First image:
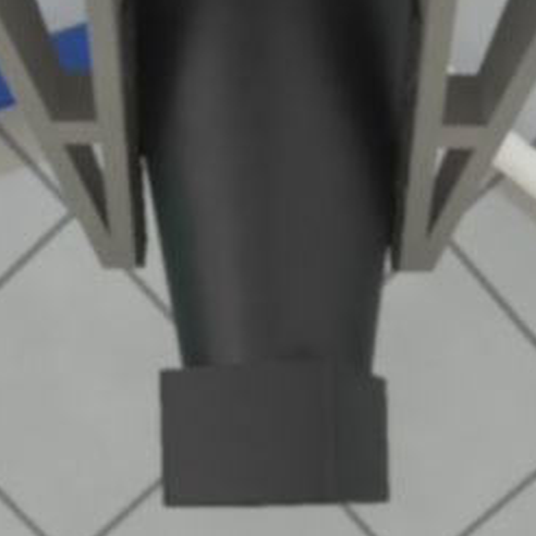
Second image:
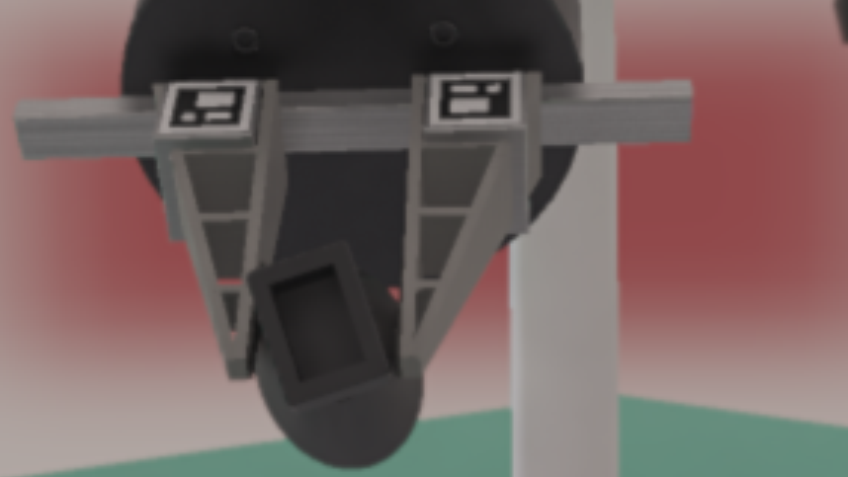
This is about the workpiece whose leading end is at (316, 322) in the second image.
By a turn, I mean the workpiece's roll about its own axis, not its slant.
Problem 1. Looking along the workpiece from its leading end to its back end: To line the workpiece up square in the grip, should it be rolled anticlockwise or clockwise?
clockwise
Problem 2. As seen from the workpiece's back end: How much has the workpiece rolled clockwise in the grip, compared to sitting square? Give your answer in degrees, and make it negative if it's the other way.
18
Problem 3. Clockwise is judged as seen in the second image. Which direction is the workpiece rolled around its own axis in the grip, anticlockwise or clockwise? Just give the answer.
anticlockwise
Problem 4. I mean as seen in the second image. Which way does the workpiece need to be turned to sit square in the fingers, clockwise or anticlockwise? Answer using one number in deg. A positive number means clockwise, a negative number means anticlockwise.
18
